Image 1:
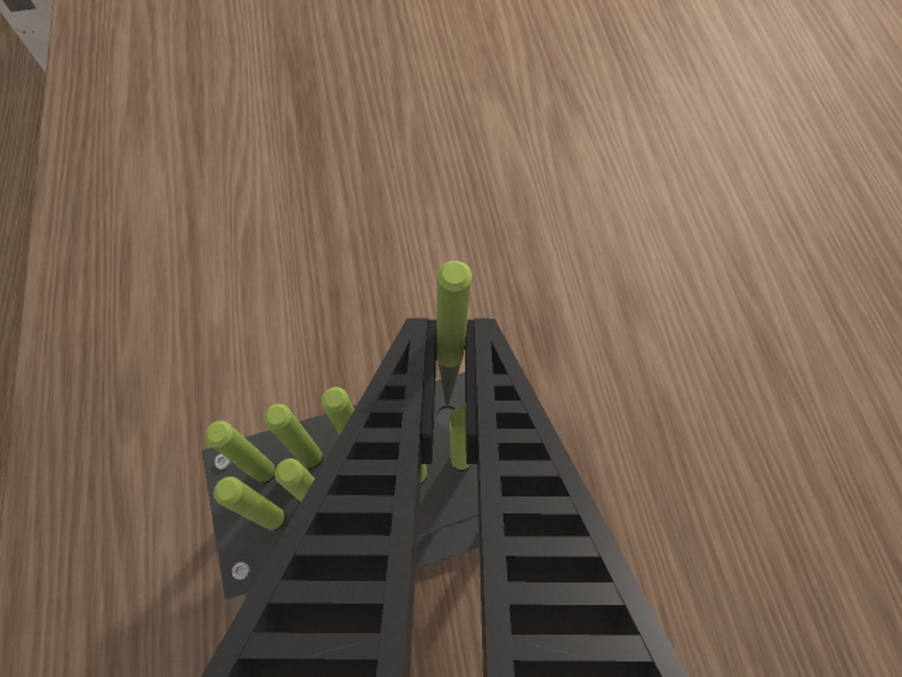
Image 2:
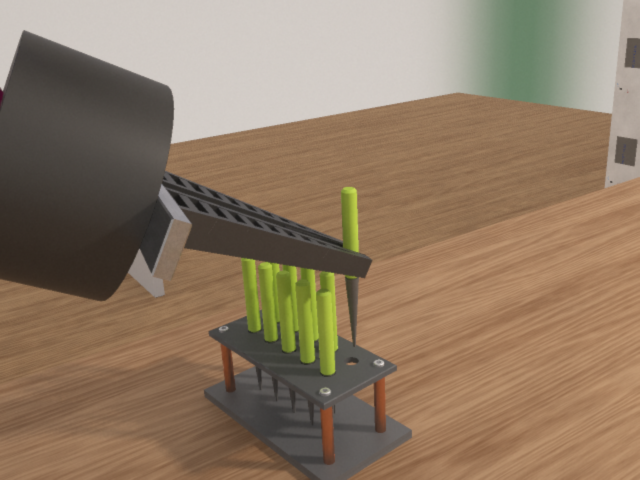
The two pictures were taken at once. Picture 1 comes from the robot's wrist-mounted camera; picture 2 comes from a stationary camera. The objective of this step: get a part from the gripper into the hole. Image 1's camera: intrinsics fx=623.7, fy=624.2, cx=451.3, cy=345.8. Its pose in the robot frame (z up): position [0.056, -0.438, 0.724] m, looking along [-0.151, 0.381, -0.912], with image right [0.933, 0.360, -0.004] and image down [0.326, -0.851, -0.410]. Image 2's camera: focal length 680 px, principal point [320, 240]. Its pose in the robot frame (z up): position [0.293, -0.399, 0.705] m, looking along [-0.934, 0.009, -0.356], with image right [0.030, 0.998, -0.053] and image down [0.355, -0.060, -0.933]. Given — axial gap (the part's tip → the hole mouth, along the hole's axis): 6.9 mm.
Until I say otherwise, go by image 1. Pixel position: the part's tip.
[447, 402]
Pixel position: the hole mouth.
[447, 416]
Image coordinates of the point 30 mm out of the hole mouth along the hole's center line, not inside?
[446, 378]
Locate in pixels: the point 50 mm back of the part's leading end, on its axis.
[451, 326]
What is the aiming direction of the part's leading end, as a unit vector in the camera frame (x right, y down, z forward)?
[-0.03, 0.40, 0.92]
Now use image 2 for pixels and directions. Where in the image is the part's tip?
[354, 346]
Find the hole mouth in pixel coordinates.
[351, 361]
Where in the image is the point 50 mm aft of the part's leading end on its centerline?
[350, 240]
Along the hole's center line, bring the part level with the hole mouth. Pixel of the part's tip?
[355, 360]
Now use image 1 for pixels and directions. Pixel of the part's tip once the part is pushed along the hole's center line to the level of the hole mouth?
[447, 410]
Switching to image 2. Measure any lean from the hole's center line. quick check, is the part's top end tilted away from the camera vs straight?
no
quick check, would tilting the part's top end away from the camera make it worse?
no
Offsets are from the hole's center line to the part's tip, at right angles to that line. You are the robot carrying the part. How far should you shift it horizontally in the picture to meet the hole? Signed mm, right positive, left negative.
-1.6 mm
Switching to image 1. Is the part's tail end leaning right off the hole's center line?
Yes
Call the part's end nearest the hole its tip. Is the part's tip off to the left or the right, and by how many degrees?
The left, 2°
